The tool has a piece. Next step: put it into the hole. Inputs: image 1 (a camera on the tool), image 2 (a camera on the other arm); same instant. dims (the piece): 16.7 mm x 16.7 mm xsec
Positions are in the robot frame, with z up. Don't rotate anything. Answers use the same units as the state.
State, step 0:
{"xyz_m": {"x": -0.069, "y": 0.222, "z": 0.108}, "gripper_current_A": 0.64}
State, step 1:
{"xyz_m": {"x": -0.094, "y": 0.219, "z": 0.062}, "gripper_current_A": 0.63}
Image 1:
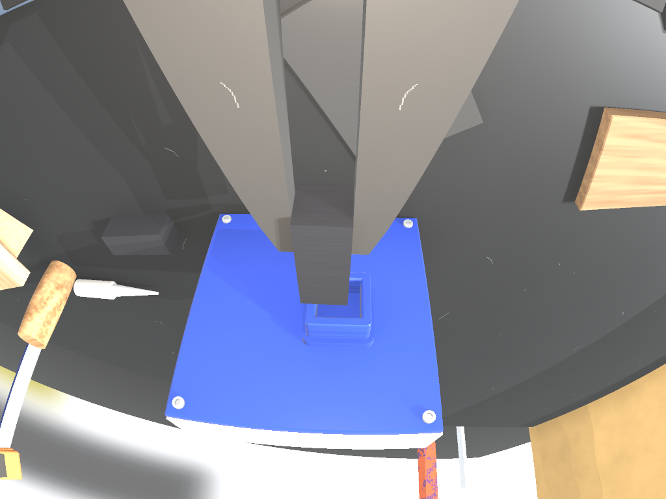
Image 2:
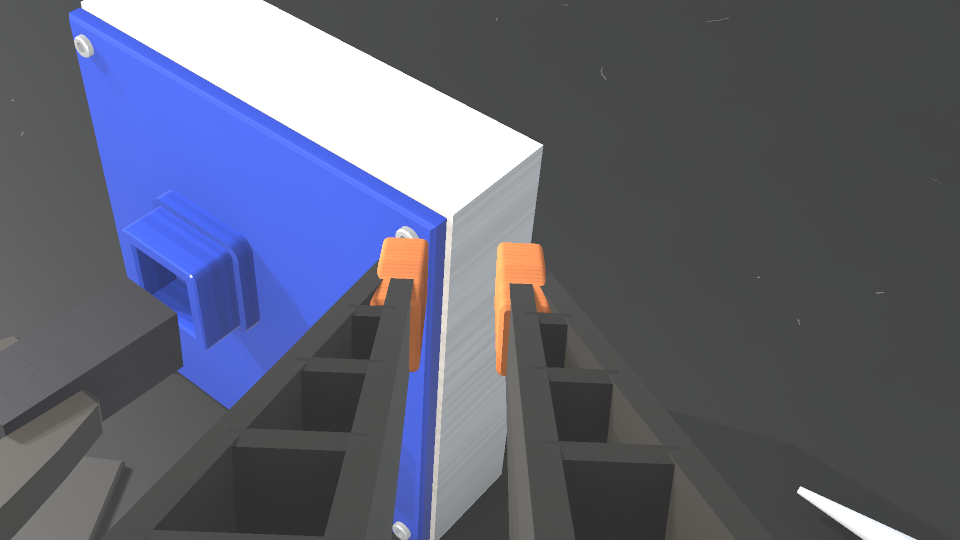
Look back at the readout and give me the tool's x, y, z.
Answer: {"x": -0.094, "y": 0.219, "z": 0.062}

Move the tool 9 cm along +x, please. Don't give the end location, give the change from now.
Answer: {"x": 0.090, "y": 0.000, "z": 0.000}

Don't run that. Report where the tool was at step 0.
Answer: {"x": -0.069, "y": 0.222, "z": 0.108}

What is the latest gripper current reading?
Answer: 0.63 A
